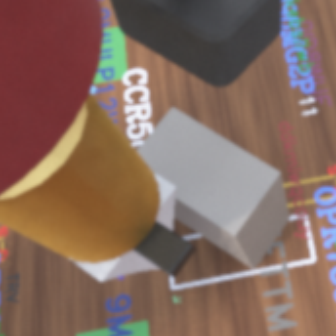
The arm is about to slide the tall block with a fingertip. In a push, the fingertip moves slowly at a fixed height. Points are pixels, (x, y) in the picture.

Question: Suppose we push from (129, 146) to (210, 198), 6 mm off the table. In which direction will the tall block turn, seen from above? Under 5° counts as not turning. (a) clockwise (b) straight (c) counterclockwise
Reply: b

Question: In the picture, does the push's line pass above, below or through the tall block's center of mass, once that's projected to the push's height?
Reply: Through it

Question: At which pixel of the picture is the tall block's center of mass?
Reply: (216, 194)

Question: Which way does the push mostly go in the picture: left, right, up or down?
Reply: right
